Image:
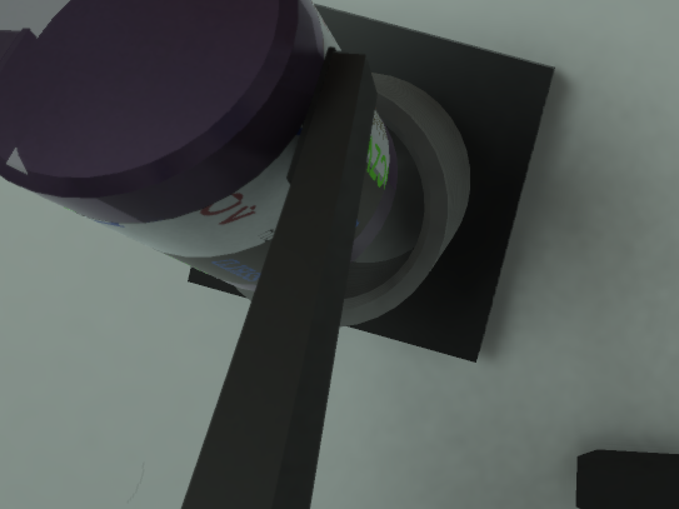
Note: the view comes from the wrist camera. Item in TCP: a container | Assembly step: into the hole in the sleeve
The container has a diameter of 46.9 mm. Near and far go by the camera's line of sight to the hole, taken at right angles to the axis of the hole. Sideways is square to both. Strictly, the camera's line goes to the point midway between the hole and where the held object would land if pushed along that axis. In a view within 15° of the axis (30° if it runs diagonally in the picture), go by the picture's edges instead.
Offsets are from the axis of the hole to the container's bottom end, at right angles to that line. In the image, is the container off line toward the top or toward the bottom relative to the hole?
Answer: Toward the top
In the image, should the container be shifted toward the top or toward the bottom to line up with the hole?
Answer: Toward the bottom
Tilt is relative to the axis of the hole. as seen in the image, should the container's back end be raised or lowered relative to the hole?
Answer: it should be lowered.
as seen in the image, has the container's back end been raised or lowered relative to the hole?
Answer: it's been raised.
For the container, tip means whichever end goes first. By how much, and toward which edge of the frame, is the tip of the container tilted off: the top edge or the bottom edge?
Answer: 25° toward the bottom edge
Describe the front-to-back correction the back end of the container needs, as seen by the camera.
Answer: Leaning away from the camera
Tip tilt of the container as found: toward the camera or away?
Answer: As found, the tip is tilted 16° away from the camera.
